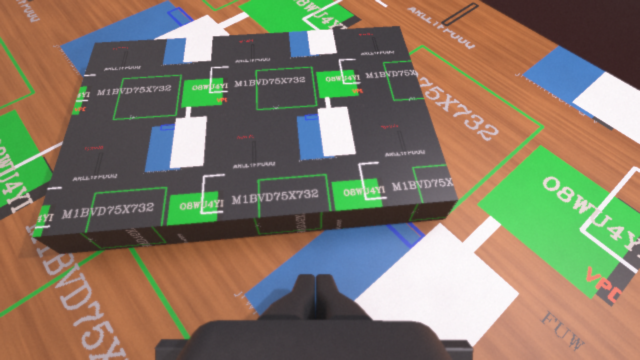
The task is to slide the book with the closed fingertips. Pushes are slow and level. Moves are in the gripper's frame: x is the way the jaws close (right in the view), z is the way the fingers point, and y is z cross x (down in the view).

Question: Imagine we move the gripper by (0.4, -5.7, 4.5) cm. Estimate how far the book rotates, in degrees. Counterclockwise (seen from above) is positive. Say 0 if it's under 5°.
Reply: 17
